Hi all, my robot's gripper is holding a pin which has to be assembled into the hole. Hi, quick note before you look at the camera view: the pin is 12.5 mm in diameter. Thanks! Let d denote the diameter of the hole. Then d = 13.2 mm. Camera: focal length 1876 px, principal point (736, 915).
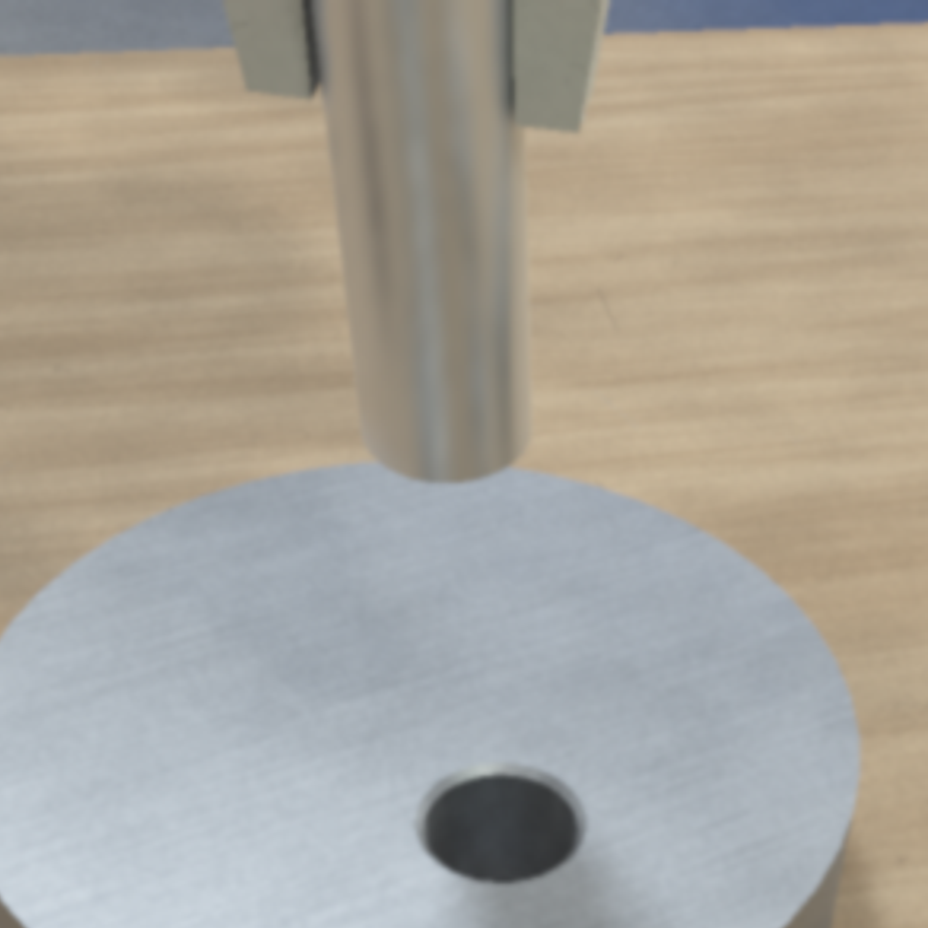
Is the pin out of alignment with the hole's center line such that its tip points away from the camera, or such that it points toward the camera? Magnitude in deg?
away, 6°

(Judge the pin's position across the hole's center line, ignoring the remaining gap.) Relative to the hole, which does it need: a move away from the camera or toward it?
toward

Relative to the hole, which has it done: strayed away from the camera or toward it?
away

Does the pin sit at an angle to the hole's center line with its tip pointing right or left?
right
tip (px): (447, 426)
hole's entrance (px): (501, 821)
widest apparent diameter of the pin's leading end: 171 px
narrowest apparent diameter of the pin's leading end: 110 px
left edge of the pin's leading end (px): (360, 427)
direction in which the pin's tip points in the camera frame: [-0.07, 0.59, 0.80]
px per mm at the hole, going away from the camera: 8.2
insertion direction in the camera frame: [-0.09, 0.67, 0.74]
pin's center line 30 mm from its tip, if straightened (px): (435, 6)
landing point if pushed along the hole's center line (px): (457, 782)
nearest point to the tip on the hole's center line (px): (499, 466)
